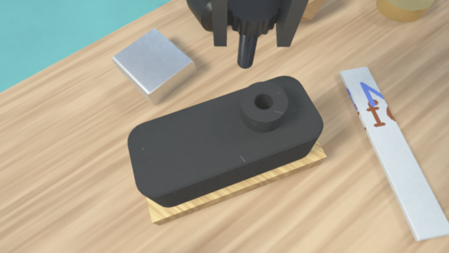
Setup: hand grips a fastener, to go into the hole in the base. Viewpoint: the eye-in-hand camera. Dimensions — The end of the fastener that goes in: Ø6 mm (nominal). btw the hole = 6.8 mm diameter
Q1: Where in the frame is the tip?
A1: [244, 62]
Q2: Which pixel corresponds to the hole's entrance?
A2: [263, 101]
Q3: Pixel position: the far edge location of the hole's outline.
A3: [264, 93]
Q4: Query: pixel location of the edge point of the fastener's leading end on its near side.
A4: [244, 69]
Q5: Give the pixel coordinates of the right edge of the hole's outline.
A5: [273, 101]
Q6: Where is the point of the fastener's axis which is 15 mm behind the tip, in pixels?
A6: [248, 37]
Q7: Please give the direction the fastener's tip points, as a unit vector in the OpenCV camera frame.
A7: [0.00, 0.29, 0.96]
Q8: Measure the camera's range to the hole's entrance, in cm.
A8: 10.1 cm
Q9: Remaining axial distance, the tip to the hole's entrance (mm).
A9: 7 mm
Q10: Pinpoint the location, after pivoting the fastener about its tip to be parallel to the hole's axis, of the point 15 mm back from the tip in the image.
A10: [245, 31]
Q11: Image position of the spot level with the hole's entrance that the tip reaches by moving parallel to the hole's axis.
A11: [244, 74]
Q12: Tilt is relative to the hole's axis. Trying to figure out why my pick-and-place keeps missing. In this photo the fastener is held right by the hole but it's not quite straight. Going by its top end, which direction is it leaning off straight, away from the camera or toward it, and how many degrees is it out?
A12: Toward the camera, 8.9°
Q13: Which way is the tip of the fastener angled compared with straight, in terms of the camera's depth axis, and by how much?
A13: Away from the camera, 8.9°
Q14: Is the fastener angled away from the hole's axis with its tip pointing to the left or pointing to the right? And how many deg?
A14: 4.8° left
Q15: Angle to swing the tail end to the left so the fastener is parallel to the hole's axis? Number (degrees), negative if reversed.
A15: +4.8
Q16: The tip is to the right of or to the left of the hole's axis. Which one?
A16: left
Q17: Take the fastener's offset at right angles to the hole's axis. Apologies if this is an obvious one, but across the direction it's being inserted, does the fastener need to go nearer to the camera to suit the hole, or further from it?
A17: nearer
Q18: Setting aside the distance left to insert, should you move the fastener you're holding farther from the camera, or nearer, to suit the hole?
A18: Nearer
